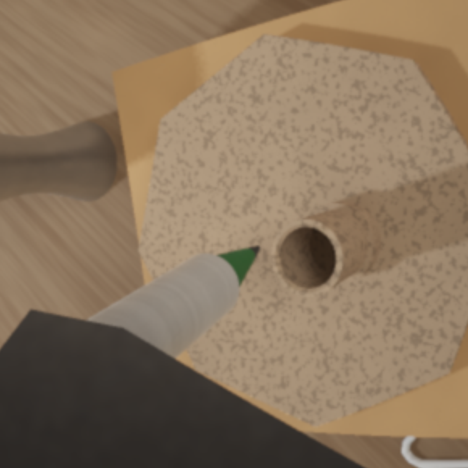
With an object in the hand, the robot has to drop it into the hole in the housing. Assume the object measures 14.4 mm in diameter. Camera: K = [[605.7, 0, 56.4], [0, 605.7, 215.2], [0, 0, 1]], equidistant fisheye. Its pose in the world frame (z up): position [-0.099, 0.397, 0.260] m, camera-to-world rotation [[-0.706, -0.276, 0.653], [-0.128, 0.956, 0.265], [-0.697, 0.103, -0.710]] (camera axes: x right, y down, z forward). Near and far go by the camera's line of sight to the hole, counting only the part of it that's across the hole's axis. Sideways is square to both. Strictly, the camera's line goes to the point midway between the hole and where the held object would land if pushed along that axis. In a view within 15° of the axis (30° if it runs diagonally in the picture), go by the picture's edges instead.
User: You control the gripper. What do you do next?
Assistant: Swing the object's back end 8 degrees up in the image and 4 degrees farther from the camera, pivoting on its leading end. Move the object 7.4 mm down in the image and 7.0 mm closer to the camera. Then push it straight in.
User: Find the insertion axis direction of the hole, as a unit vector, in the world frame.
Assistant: [0.00, 0.00, -1.00]
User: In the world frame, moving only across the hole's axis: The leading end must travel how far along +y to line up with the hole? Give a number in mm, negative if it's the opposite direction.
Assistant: 1.6
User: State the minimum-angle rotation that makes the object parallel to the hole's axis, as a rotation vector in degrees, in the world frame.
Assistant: [4, 7, 0]
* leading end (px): (257, 248)
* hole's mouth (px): (306, 258)
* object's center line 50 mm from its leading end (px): (171, 313)
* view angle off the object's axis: 24 degrees
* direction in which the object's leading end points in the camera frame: [0.61, -0.20, 0.77]
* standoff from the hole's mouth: 11.5 mm
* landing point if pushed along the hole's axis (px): (275, 241)
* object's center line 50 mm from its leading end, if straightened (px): (146, 285)
